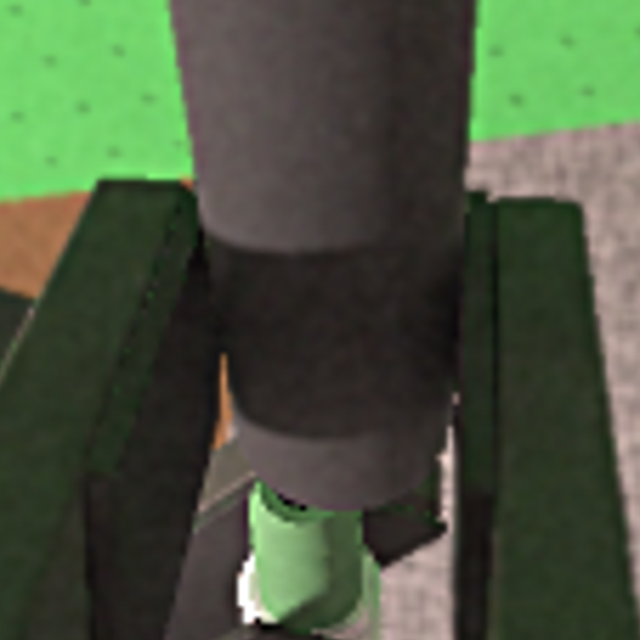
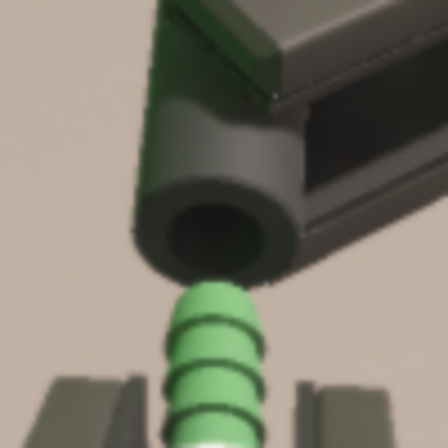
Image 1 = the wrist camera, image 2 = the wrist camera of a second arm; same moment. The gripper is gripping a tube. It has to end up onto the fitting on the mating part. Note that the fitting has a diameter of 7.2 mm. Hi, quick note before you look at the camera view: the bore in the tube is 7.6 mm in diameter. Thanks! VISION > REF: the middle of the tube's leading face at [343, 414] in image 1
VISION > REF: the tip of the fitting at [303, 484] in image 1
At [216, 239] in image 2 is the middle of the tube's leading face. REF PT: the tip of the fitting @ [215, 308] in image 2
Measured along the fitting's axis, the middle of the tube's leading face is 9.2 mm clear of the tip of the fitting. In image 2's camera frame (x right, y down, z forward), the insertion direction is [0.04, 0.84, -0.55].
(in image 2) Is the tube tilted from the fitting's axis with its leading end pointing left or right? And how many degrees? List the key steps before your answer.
Leading end at [216, 239]
10 mm back along its center line: [223, 146]
If it were straight, that would be at [217, 145]
The difference has a component of 5.8 px right
At about 12.75 px/mm, that's 5.8 / 12.75 = 0.5 mm
Its rear end leans asin(0.5 / 10) = 3° that way, so its leading end points left
Answer: Left, 3°

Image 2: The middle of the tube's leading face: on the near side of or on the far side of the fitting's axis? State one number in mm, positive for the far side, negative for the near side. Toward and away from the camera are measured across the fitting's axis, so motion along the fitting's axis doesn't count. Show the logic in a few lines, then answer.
Image 2: leading end at [216, 239], fitting at [215, 308]
Image 1: leading end at [343, 414], fitting at [303, 484]
Let g be the gap along the axis, d the offset away from image 2's camera, and s the offset to the right in image 2
s ≈ 0.0 mm
In image 2 it looks 5.2 mm out along the axis: 0.75 g - 0.66 d = 5.2
In image 1 it looks 2.7 mm across the axis (right is positive): 0.99 d - 0.13 s = 2.7
Solving: g = 9.3 mm, d = 2.7 mm
Answer: 2.7
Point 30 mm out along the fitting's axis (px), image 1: [281, 210]
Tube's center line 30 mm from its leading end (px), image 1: [330, 122]
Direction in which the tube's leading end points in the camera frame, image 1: [-0.08, 0.43, 0.90]
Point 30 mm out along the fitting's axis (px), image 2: [218, 27]
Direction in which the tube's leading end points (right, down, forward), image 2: [-0.01, 0.84, -0.55]
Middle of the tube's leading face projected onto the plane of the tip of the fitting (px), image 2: [215, 333]
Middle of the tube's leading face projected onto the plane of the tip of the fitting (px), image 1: [346, 485]

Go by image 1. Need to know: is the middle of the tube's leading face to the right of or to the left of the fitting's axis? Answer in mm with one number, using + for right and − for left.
2.7

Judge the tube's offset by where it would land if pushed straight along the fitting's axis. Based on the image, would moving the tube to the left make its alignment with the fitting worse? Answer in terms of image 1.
No
